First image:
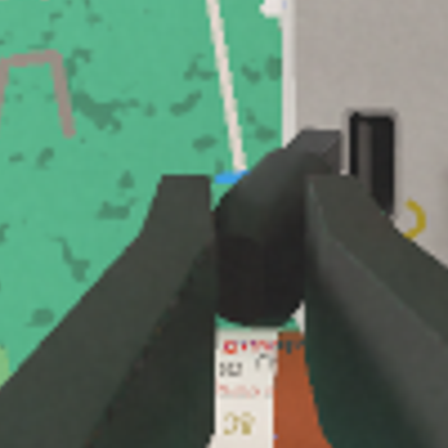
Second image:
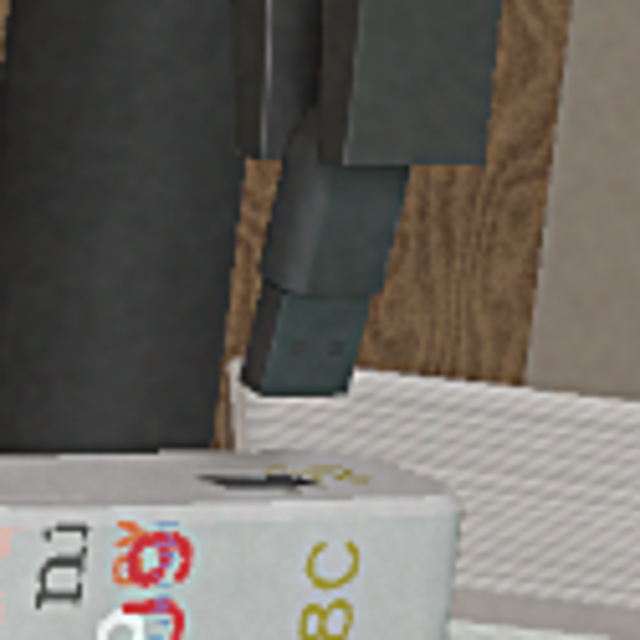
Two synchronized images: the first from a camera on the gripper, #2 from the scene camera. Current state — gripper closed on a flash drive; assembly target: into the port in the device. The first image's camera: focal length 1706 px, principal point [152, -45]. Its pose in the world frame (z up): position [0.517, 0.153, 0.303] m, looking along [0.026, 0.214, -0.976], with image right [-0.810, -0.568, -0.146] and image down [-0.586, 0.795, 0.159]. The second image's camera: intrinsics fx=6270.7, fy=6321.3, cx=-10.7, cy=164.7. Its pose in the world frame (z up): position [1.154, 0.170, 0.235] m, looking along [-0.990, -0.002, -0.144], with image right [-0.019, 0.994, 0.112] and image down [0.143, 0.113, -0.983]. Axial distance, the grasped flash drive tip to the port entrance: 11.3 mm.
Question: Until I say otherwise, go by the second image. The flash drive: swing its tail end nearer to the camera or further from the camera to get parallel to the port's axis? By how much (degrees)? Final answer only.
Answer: Further, 9°

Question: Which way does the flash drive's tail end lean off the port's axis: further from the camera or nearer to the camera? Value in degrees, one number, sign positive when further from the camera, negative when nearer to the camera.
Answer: -9

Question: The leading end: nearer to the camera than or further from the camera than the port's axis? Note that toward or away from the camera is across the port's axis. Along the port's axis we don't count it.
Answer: Nearer

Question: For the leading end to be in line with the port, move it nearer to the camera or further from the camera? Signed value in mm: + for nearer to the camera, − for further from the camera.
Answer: -5

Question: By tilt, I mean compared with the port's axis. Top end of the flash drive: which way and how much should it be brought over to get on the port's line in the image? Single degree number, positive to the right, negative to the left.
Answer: -6°

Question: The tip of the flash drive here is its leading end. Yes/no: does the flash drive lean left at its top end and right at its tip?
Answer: no
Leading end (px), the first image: [322, 180]
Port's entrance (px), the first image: [370, 165]
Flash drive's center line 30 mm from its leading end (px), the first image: [248, 266]
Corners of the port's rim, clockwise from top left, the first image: [348, 112], [393, 113], [393, 218], [348, 217]
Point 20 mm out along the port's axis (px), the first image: [367, 218]
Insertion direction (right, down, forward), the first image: [0.15, -0.16, 0.98]
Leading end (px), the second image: [293, 389]
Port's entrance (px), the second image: [261, 482]
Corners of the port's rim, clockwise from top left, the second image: [200, 478], [292, 475], [322, 486], [229, 488]
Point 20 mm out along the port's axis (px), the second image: [283, 299]
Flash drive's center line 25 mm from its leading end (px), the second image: [346, 170]
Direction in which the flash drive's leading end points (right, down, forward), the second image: [-0.21, 0.93, 0.29]
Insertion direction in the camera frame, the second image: [-0.11, 0.98, 0.14]
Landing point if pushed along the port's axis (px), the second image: [280, 493]
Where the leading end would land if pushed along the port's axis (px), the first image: [326, 153]

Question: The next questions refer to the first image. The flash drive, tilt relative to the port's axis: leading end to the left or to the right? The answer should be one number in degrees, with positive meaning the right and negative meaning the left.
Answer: 11

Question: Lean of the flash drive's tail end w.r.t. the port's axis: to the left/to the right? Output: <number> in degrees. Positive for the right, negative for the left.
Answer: -11
